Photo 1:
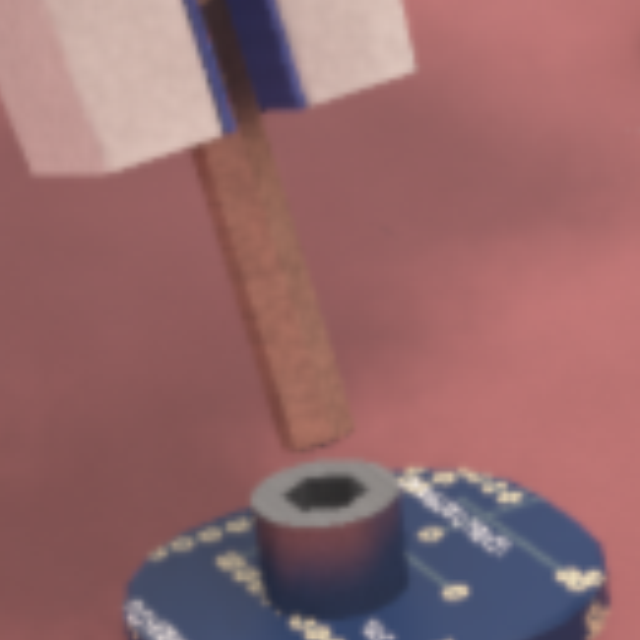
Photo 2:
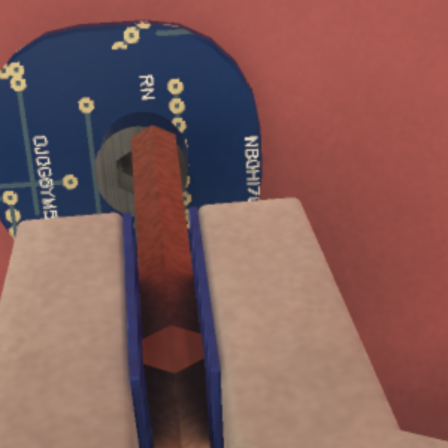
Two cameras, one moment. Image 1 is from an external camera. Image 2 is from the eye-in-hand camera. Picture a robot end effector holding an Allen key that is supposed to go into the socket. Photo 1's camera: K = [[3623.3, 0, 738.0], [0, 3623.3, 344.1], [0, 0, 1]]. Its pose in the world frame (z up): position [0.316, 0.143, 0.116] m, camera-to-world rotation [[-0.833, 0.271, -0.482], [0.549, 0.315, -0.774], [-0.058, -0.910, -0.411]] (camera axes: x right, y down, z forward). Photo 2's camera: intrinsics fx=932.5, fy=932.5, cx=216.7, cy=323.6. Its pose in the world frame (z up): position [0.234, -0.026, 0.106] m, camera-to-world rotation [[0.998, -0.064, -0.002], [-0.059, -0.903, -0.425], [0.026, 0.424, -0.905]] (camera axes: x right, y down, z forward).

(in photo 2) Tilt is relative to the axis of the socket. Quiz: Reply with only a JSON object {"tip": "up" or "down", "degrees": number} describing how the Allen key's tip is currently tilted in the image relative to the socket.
{"tip": "up", "degrees": 16.9}

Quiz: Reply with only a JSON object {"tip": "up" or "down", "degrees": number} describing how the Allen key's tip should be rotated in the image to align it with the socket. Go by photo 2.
{"tip": "down", "degrees": 16.9}
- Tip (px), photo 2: (154, 145)
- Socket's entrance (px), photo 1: (325, 492)
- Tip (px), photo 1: (319, 442)
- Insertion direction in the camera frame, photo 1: [0.06, 0.91, 0.41]
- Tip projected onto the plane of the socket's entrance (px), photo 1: (329, 523)

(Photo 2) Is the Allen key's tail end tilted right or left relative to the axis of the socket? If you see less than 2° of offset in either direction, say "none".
Right

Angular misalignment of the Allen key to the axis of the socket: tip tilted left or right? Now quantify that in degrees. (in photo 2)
Left, 4.2°
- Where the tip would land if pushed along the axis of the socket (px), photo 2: (156, 131)
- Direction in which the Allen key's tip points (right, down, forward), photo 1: [0.26, 0.95, 0.19]
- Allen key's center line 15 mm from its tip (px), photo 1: (251, 218)
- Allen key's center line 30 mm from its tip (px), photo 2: (173, 361)
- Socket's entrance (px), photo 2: (141, 172)

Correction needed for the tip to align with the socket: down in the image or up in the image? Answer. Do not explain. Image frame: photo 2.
Down

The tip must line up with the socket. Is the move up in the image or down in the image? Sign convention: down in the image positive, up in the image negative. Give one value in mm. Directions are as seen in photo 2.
+4

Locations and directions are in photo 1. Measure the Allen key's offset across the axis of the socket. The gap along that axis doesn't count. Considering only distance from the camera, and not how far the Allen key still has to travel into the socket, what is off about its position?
It is too close to the camera

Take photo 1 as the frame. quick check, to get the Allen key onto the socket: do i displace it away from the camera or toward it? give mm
away from the camera, 5 mm
